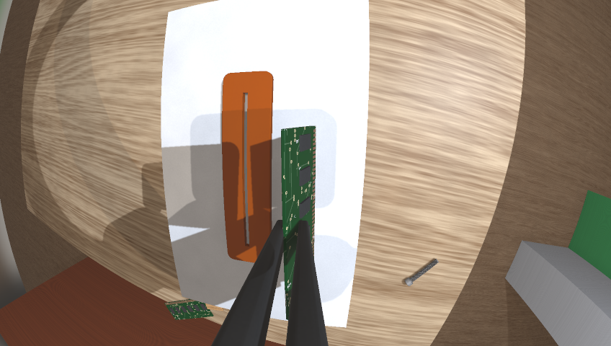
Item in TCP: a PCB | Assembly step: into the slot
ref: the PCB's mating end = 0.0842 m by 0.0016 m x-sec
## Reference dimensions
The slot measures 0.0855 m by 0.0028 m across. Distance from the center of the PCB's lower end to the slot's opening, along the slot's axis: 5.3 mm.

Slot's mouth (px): (244, 173)
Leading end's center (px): (313, 211)
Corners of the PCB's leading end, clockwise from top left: (312, 129), (316, 129), (313, 278), (310, 278)
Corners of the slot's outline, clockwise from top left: (242, 94), (247, 94), (249, 245), (244, 244)
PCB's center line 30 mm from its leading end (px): (289, 236)
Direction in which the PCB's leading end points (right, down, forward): [0.35, -0.20, 0.92]
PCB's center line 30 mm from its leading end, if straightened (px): (303, 236)
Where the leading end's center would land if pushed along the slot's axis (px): (314, 208)
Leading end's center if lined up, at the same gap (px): (240, 175)
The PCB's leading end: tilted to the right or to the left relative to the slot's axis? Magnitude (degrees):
Right, 11°
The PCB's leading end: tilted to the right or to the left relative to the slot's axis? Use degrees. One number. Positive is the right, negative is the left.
11
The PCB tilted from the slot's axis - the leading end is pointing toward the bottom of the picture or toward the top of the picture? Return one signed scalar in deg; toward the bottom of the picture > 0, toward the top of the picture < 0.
-1
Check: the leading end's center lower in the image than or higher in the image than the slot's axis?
Lower
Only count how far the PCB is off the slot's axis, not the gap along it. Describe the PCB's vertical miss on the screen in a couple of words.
Too far down
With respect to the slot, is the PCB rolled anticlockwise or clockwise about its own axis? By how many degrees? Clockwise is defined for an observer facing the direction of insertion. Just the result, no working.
Anticlockwise, 1°
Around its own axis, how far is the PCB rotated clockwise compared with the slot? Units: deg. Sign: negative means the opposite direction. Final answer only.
-1
